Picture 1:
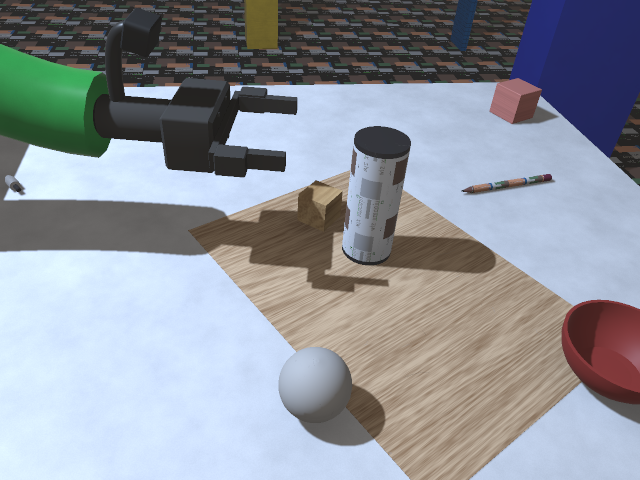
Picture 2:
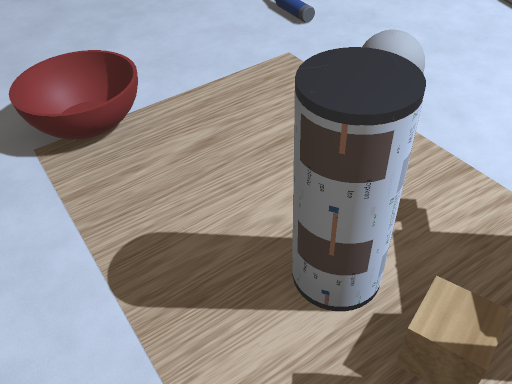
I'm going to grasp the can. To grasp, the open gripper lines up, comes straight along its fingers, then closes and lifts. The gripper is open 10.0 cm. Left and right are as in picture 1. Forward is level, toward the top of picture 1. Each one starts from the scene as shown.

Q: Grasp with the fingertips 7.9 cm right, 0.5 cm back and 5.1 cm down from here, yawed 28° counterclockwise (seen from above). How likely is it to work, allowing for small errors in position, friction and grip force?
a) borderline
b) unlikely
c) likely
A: c

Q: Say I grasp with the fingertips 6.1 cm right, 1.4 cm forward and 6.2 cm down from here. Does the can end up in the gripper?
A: No

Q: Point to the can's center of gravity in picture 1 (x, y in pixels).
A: [373, 198]

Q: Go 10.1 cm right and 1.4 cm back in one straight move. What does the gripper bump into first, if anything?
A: Nothing

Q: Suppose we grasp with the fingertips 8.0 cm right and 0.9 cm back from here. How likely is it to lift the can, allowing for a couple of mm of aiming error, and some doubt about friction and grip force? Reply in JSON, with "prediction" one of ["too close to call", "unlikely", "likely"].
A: {"prediction": "likely"}

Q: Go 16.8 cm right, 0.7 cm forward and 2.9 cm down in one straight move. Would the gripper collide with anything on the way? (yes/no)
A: yes
